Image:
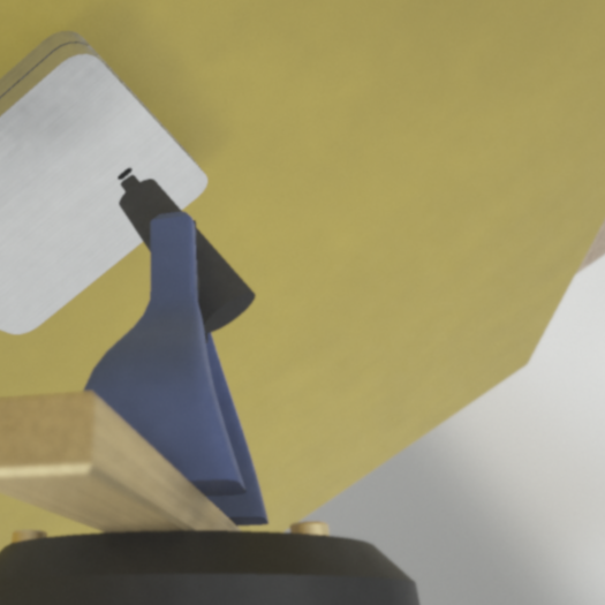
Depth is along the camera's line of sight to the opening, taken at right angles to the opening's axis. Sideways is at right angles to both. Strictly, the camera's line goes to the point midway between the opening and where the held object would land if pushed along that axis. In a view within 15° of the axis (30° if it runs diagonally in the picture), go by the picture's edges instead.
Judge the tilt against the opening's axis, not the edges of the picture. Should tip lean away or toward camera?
toward
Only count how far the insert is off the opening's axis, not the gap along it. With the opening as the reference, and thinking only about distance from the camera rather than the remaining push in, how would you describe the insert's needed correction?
Further from the camera
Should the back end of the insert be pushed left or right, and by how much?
Left, 3°
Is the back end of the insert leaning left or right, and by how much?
Right, 3°
